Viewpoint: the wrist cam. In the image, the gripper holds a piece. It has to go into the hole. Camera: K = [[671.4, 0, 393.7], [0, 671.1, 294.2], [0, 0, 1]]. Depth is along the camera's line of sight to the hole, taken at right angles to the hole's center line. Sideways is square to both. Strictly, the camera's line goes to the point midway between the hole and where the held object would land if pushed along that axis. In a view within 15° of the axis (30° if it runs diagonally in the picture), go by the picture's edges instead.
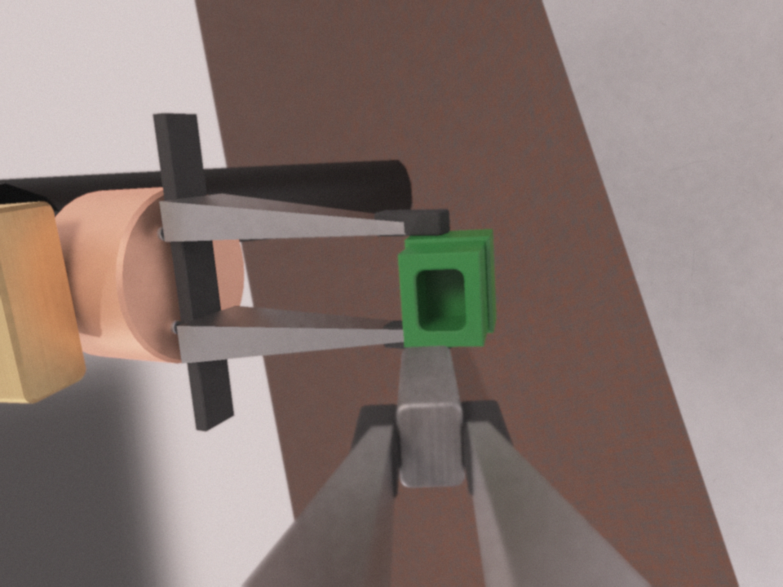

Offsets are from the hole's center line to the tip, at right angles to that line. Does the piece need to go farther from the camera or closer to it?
Closer to the camera, by 10 mm.
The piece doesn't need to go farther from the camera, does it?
No, it doesn't.
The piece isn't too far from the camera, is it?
Yes, it is.
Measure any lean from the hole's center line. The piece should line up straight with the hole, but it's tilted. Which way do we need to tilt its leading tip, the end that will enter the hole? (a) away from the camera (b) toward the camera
b
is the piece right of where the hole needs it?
yes
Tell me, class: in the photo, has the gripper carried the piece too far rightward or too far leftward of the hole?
It has carried it too far rightward.
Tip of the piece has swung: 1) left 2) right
1
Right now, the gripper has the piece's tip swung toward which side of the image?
Left
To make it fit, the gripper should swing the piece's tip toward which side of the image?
Right
